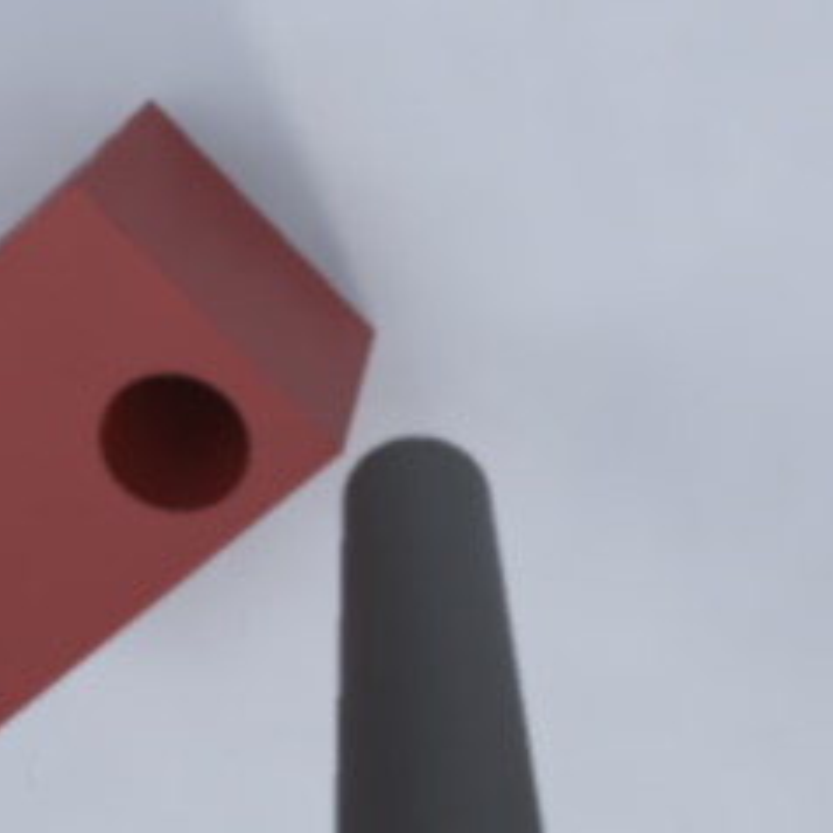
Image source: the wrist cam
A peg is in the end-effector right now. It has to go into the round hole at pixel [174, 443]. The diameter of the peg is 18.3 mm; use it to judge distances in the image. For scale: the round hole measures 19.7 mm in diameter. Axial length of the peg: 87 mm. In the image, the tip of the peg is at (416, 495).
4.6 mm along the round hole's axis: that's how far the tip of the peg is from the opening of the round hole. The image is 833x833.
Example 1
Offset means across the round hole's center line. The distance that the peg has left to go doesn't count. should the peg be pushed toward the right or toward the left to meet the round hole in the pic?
toward the left
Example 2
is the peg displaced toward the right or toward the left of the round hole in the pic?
toward the right
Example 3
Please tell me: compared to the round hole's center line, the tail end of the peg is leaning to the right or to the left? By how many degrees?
6° right
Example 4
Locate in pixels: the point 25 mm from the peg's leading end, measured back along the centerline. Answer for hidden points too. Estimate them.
(423, 609)
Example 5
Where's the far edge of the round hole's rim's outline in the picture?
(155, 508)
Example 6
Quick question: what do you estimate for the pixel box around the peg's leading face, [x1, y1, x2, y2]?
[358, 443, 473, 546]
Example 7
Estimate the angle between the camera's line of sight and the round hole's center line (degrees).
30
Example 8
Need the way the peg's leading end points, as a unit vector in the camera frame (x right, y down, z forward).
[0.00, -0.31, 0.95]
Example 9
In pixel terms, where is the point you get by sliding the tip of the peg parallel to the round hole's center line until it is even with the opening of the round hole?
(419, 477)
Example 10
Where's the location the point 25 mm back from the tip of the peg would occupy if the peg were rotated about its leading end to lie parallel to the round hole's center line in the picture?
(397, 608)
